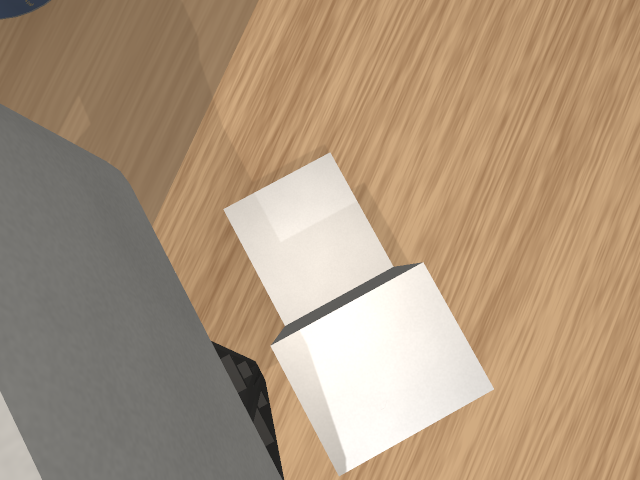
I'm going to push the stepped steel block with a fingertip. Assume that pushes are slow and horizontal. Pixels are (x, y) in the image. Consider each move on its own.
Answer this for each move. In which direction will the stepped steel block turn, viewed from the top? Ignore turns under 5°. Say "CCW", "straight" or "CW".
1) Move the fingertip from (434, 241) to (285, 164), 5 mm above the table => CCW
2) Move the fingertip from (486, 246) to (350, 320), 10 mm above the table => straight
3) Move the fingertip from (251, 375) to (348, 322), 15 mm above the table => straight
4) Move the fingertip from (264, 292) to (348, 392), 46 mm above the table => CCW
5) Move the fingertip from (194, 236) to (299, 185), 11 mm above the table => CW
